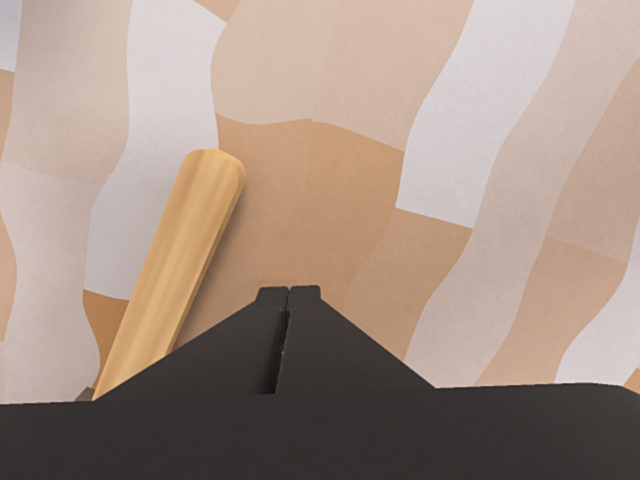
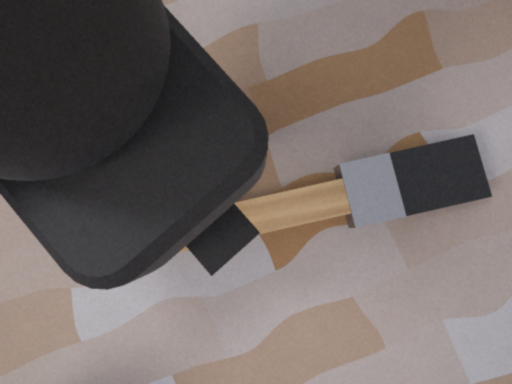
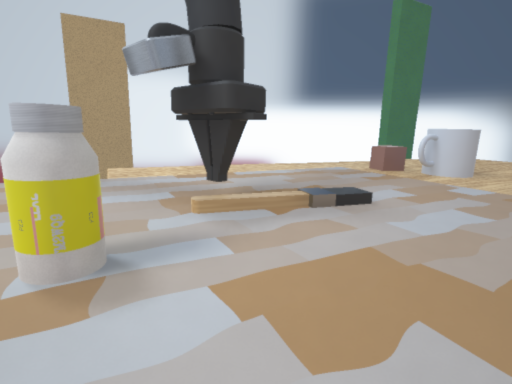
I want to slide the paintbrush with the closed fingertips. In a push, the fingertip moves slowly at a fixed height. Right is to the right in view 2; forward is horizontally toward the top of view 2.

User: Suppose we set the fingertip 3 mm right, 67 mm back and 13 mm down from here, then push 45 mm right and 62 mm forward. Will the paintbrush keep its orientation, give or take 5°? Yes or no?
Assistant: No
